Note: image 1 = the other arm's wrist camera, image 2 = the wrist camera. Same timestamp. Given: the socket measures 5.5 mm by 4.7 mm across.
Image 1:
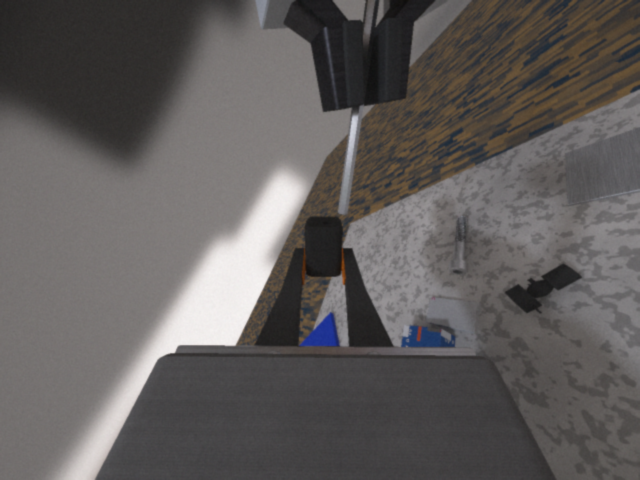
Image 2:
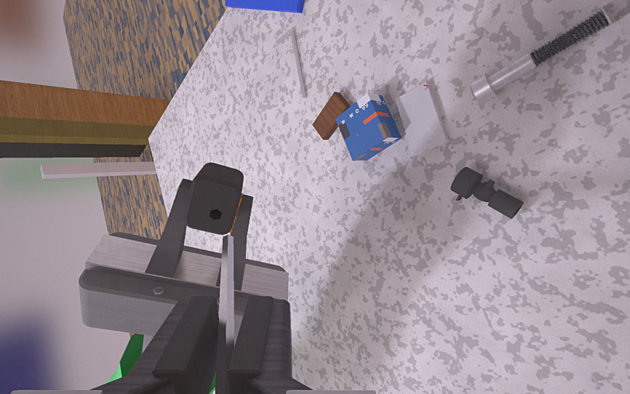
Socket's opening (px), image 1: [327, 222]
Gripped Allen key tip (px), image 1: [342, 213]
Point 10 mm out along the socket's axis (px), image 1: [327, 204]
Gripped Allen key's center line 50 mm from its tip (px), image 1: [358, 100]
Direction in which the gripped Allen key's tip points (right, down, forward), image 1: [-0.09, 0.90, 0.44]
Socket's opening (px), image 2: [215, 214]
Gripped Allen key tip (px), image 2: [228, 239]
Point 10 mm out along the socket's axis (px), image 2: [212, 223]
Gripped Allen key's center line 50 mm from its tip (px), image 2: [226, 328]
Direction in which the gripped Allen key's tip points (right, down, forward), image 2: [-0.23, -0.39, 0.89]
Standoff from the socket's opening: 7 mm
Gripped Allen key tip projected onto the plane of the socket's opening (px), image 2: [229, 232]
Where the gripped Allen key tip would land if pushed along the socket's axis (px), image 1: [342, 226]
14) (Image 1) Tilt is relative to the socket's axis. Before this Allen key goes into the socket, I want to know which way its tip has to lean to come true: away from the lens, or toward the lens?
Toward the lens
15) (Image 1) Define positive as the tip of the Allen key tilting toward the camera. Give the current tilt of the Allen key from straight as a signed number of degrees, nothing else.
-5
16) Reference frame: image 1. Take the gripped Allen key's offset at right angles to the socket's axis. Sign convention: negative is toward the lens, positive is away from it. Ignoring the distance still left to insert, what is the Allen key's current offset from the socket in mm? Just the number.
-6
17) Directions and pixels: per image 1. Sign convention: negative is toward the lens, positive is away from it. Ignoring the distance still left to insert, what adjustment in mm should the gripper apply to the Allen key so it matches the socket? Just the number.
6
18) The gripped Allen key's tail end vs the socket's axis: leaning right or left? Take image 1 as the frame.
Right
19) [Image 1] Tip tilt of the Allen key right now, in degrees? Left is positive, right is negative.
+6°
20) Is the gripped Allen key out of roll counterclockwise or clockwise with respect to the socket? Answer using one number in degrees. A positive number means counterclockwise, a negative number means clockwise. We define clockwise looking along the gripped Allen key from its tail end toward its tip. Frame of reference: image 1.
13
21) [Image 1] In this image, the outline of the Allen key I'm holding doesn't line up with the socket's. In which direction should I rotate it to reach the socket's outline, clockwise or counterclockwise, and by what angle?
Clockwise, 13°.
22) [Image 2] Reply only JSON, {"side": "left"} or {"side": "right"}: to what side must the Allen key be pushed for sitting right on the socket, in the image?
{"side": "left"}
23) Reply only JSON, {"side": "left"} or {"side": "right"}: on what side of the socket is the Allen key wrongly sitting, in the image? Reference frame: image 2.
{"side": "right"}
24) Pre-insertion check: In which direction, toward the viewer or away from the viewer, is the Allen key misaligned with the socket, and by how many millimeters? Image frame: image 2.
Away from the viewer, 7 mm
